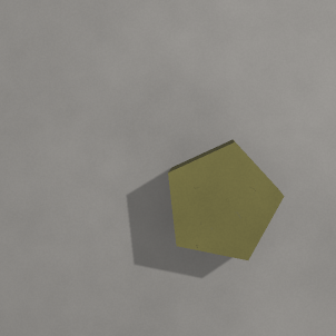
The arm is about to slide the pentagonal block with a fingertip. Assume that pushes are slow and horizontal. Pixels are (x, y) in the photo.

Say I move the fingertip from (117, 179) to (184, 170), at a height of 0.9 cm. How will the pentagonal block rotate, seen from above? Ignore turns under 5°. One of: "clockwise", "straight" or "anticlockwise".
clockwise

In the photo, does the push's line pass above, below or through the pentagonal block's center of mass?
Above it

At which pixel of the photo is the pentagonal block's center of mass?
(221, 199)

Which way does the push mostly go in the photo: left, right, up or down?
right
